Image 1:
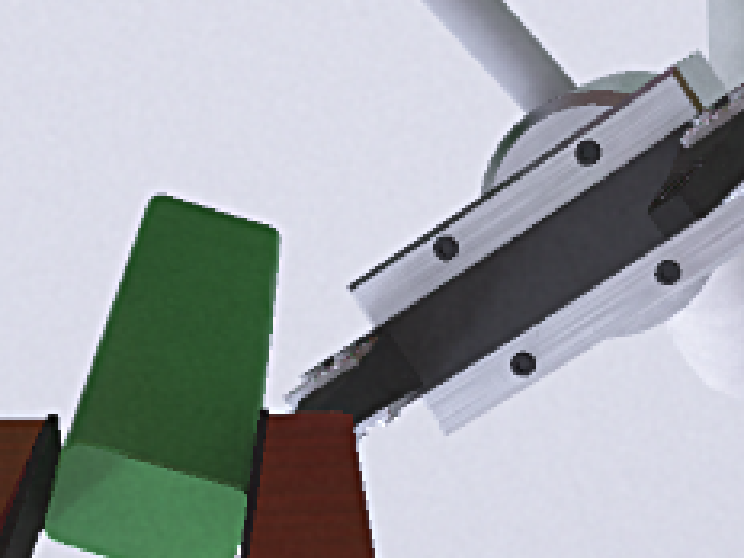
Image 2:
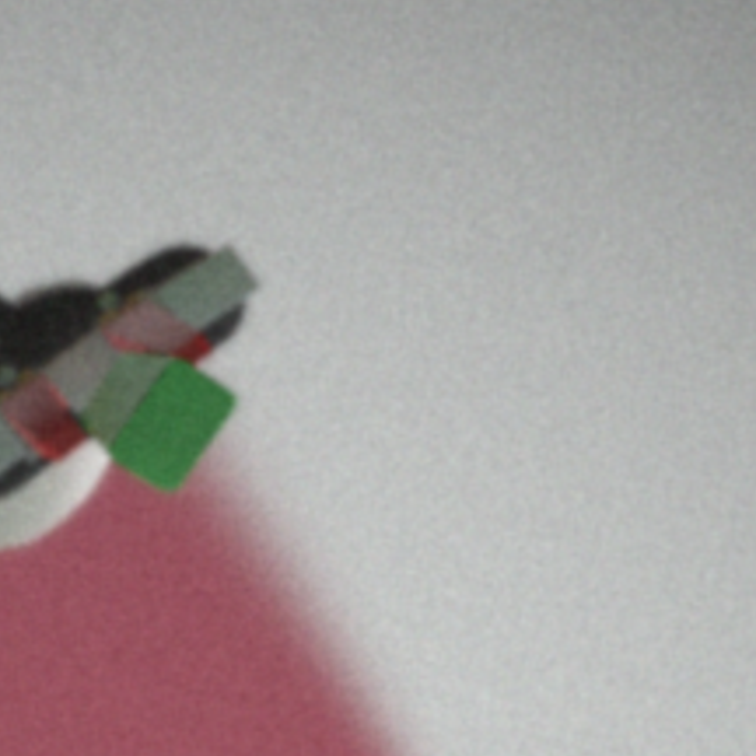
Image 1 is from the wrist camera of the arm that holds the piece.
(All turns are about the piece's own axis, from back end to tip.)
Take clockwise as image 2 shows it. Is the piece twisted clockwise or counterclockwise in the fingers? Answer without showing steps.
Counterclockwise

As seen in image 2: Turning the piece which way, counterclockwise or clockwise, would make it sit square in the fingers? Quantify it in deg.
Clockwise, 20°

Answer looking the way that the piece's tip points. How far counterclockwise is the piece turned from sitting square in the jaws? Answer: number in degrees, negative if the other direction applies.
-20
